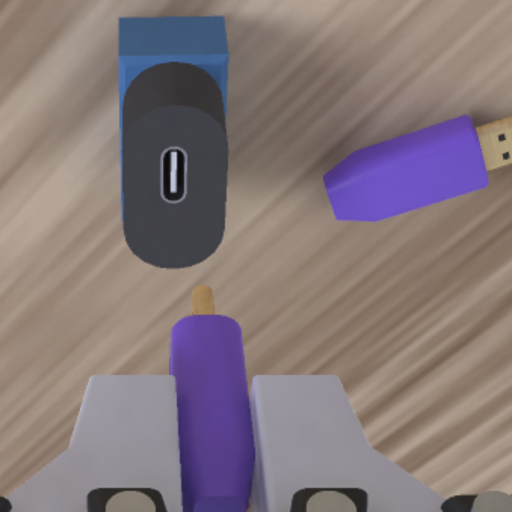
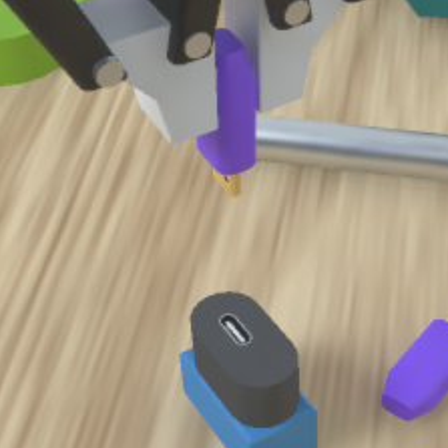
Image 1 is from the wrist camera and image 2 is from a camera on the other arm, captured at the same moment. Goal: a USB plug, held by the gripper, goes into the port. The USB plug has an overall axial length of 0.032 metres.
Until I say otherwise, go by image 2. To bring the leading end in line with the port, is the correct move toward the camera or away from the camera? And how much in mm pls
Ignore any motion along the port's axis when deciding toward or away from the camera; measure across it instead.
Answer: Toward, 4.1 mm
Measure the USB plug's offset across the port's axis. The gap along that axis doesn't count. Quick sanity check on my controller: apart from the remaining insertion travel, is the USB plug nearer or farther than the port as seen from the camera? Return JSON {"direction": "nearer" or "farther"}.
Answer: {"direction": "farther"}
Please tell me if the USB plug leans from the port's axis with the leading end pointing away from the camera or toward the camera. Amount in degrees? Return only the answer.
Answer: Away, 1.9°
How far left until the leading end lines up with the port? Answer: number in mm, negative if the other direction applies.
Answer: 0.5
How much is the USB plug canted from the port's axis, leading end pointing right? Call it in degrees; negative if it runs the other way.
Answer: -1.8
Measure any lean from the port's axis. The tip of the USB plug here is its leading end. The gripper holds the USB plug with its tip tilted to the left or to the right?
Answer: The tip is tilted to the left.
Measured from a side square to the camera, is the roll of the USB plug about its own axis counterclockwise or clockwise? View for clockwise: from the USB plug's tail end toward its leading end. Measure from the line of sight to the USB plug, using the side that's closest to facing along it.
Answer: Counterclockwise
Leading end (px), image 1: (201,310)
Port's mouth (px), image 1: (173,175)
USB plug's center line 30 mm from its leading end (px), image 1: (217,506)
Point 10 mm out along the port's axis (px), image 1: (175,215)
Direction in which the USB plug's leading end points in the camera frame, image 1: [0.00, -0.70, 0.72]
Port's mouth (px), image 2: (235,329)
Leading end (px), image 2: (227,184)
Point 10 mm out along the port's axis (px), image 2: (232,294)
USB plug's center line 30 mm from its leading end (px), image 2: (223,50)
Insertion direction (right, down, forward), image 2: [0.04, 0.76, 0.65]
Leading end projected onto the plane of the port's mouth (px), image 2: (236,314)
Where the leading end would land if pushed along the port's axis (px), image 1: (190,154)
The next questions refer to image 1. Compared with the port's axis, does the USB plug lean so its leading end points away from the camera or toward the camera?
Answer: Toward
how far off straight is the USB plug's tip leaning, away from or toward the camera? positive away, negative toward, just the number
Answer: -2.6°
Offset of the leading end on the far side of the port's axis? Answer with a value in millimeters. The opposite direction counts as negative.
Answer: -3.2
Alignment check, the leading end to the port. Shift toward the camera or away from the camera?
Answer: Away
